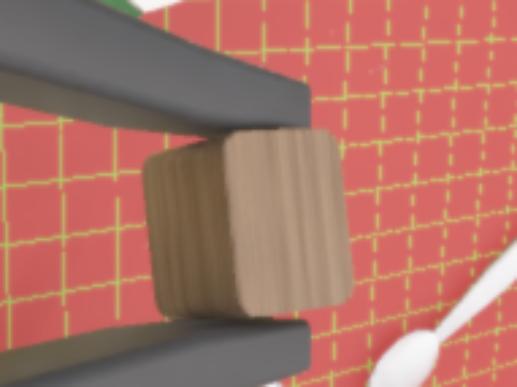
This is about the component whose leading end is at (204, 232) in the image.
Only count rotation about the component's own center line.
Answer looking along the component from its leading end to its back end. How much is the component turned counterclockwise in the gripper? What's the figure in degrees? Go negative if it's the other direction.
-4
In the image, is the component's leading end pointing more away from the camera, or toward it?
Away
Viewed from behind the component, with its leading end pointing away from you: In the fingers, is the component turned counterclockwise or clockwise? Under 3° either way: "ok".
Counterclockwise
